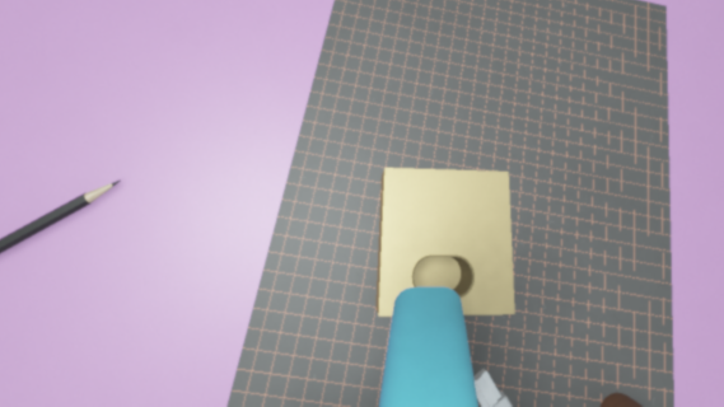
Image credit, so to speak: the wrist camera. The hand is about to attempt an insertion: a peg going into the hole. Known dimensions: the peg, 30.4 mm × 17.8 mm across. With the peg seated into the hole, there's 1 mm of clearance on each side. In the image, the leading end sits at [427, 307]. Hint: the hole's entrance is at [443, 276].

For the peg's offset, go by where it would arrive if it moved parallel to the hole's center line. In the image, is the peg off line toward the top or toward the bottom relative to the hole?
Toward the bottom

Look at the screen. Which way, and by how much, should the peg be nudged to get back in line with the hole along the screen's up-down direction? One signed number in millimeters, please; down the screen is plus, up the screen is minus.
-9.9 mm

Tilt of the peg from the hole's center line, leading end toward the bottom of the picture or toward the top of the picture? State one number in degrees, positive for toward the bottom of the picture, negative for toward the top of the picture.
-18

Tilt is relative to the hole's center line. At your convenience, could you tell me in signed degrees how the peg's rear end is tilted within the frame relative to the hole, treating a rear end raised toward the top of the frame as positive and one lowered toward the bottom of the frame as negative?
-18°

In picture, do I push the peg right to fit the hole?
Yes

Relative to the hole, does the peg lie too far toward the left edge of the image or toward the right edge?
It lies too far toward the left edge.

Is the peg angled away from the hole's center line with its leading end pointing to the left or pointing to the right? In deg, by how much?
8° right

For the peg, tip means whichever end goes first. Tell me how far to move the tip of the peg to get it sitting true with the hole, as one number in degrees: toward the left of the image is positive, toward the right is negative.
8°

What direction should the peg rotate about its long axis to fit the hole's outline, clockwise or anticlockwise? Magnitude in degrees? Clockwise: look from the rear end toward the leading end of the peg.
3° clockwise

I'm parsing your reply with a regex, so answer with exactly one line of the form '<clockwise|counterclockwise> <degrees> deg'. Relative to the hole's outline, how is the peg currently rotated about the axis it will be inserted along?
counterclockwise 3 deg

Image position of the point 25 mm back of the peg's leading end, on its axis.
[428, 336]

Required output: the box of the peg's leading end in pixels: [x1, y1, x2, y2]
[393, 286, 461, 328]

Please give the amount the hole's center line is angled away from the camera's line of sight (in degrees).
10

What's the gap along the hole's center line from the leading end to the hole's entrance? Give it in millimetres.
Hard to tell when looking along the axis: roughly 28 to 58 mm. A look from the side would help.

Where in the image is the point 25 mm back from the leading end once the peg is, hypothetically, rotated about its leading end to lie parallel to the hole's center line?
[436, 314]

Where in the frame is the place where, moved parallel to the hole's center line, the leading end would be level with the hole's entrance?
[415, 297]
